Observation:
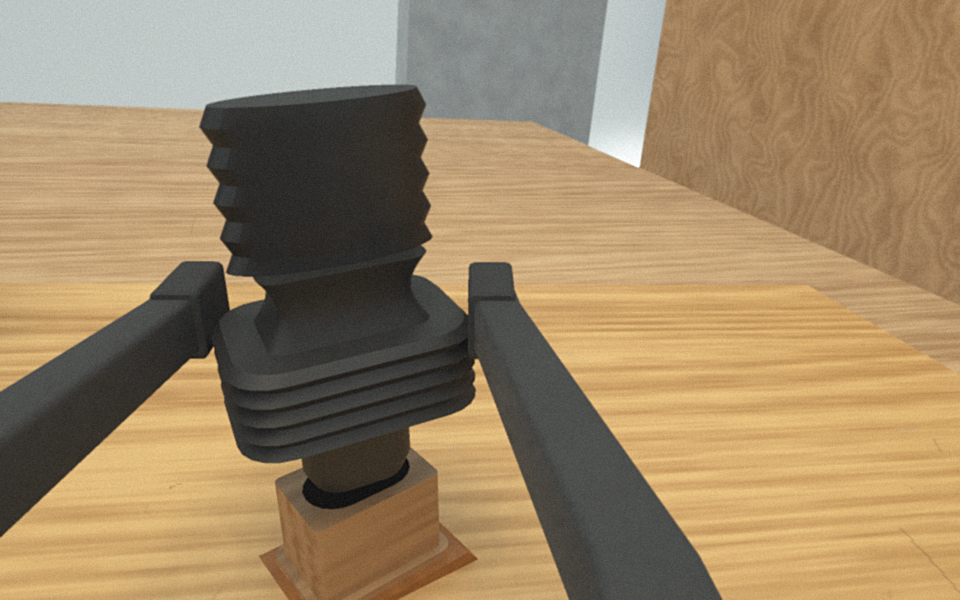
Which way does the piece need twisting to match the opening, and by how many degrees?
Counterclockwise, 12°
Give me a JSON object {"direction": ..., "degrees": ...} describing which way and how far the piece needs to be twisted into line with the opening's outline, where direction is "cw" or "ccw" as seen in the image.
{"direction": "ccw", "degrees": 12}
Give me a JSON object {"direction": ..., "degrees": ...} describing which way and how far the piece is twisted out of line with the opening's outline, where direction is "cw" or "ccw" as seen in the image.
{"direction": "cw", "degrees": 12}
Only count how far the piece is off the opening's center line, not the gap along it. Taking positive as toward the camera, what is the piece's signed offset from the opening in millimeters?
+3.2 mm
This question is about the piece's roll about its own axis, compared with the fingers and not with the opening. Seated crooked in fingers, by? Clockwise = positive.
-26°
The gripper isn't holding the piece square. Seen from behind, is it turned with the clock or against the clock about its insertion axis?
It's turned against the clock.
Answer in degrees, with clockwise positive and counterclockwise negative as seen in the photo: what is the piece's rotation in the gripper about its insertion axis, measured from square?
-26°
